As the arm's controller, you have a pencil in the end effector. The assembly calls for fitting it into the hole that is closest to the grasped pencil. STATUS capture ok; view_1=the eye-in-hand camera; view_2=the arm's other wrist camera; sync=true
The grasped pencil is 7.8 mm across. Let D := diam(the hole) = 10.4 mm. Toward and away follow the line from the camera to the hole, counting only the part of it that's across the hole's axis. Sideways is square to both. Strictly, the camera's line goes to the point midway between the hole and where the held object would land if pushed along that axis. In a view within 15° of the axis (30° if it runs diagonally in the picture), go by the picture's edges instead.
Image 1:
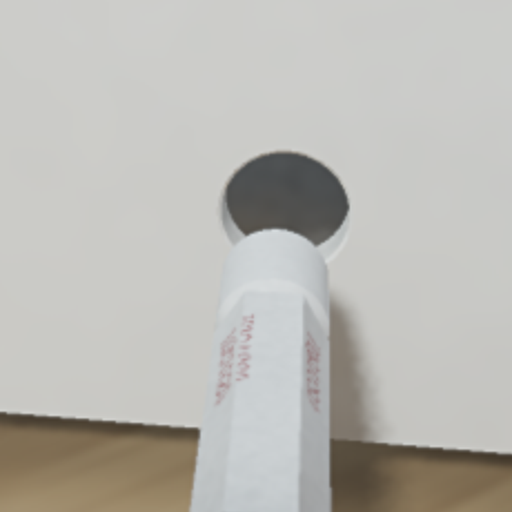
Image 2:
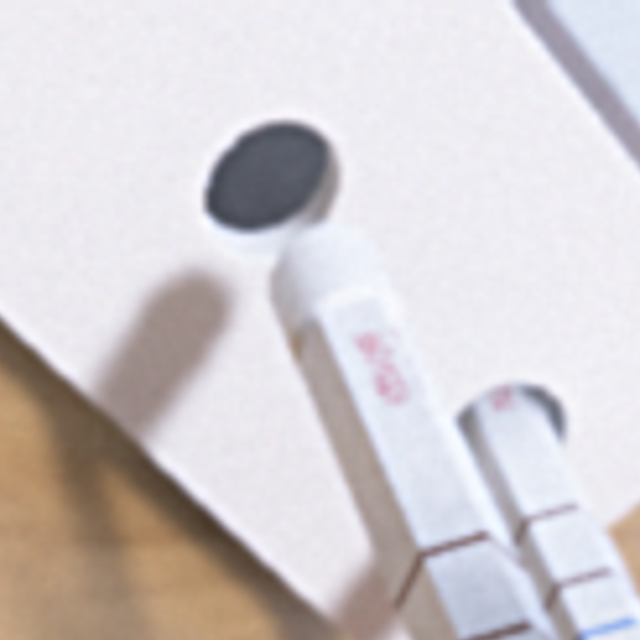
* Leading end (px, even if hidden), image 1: (275, 273)
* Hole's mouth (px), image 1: (285, 214)
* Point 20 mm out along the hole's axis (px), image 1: (269, 322)
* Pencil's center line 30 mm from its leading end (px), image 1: (261, 489)
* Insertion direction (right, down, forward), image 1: [0.07, -0.41, 0.91]
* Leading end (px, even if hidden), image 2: (318, 270)
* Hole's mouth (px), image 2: (271, 192)
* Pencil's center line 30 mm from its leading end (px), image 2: (424, 510)
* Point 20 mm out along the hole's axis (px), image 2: (325, 323)
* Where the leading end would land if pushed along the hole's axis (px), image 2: (281, 183)
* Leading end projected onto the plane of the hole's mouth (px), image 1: (286, 203)
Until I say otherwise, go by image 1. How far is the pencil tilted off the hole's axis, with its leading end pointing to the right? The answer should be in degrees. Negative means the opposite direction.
-2
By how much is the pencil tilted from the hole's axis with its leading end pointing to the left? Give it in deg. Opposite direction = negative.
2
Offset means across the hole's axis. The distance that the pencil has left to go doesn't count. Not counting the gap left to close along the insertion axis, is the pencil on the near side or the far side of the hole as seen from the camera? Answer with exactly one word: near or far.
near
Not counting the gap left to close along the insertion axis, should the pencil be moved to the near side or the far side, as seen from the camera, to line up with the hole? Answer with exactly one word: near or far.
far
